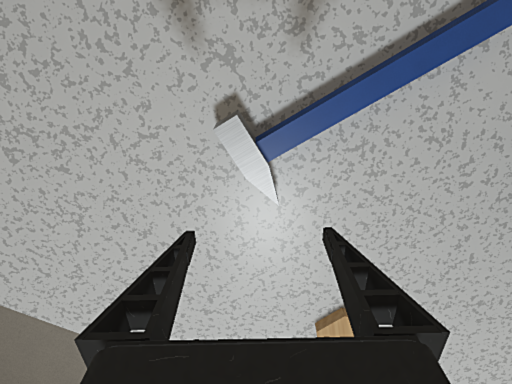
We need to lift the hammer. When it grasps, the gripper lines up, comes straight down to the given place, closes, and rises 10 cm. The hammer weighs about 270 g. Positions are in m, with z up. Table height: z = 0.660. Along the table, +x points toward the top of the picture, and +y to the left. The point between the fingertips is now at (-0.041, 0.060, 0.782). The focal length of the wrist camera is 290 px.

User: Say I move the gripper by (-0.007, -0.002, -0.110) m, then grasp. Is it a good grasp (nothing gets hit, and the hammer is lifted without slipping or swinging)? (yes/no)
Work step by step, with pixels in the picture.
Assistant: Open fingertips: (222, 166) and (296, 164)
Their height above the table: 0.012 m
Way in: clear.
The fingers overlap it by 0.010 m from their tips.
Width at the pads: 0.026 m
Once gripped, the pads press on it about 10° from head-on.
Weight: about 270 g
Center of mass: (264, 145), 0.019 m horizontally from the middle of where it's gripped
The pads can hold that.
Answer: yes
